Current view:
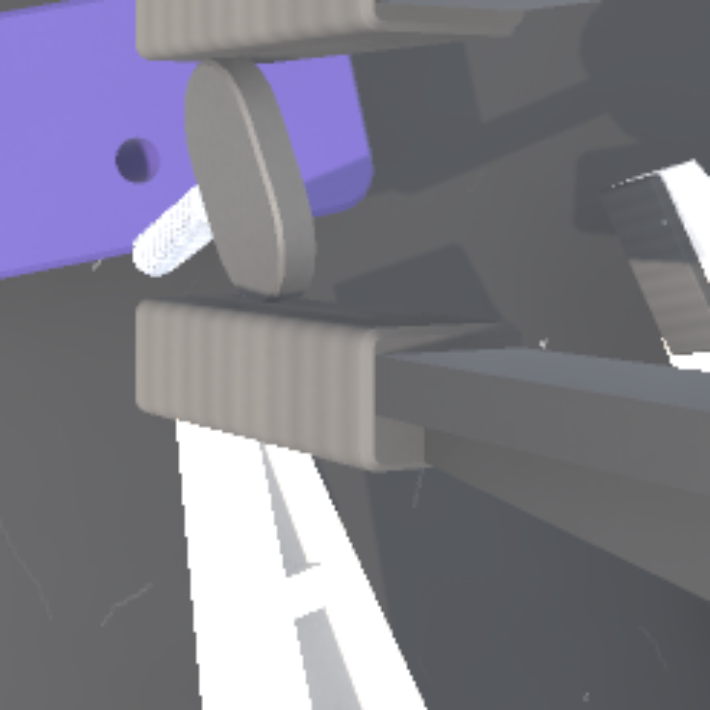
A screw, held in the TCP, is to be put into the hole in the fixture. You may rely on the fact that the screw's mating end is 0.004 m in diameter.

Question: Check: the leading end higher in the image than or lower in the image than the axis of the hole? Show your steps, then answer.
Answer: Leading end at [154, 254], hole at [138, 160]
Gap along the axis ≈ 12.3 mm
Pushed straight in, it lands at [102, 257]
Its miss has a component of 90.3 px down in the image
Scale that way ≈ 10.52 px/mm
Offset = 90.3 / 10.52 = 8.6 mm
Final answer: lower
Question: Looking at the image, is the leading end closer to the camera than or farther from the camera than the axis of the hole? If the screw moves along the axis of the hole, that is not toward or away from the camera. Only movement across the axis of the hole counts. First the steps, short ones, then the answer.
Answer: Leading end at [154, 254], hole at [138, 160]
Gap along the axis ≈ 12.3 mm
Pushed straight in, it lands at [102, 257]
Its miss has a component of 50.5 px closer to the camera
Scale that way ≈ 10.1 px/mm
Offset = 50.5 / 10.1 = 5.0 mm
Final answer: closer
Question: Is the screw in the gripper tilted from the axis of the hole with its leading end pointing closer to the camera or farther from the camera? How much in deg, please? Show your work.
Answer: Leading end at [154, 254]
20 mm back along its center line: [227, 193]
If it were straight, that would be at [263, 247]
The difference has a component of 23.2 px closer to the camera
At about 13.14 px/mm, that's 23.2 / 13.14 = 1.8 mm
Its tail end leans asin(1.8 / 20) = 5° that way, so its leading end points farther from the camera
Final answer: 5 degrees farther
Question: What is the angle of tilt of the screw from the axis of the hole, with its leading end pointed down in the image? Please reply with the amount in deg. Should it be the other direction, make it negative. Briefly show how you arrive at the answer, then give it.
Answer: Leading end at [154, 254]
20 mm back along its center line: [227, 193]
If it were straight, that would be at [263, 247]
The difference has a component of 58.6 px up in the image
At about 13.86 px/mm, that's 58.6 / 13.86 = 4.2 mm
Its tail end leans asin(4.2 / 20) = 12° that way, so its leading end points down in the image
Final answer: 12
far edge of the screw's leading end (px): [176, 250]
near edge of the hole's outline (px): [116, 163]
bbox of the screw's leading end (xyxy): [131, 231, 177, 276]
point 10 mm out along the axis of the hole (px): [181, 150]
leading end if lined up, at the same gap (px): [192, 147]
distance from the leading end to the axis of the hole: 9.9 mm
